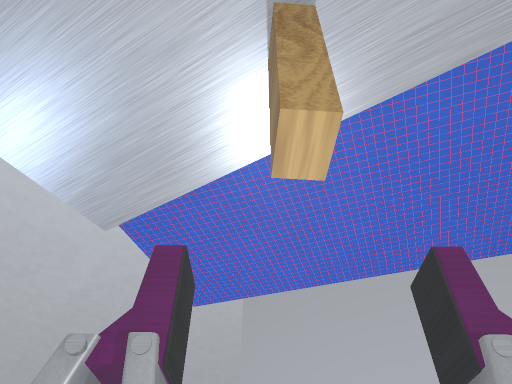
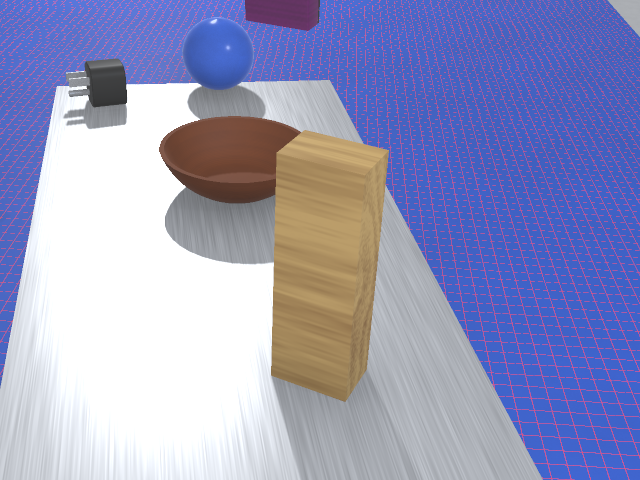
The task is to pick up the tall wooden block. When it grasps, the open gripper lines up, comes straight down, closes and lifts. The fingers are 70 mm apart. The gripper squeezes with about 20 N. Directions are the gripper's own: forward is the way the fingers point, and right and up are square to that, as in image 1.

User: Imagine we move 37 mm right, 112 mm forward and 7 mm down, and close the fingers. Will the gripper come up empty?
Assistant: Yes
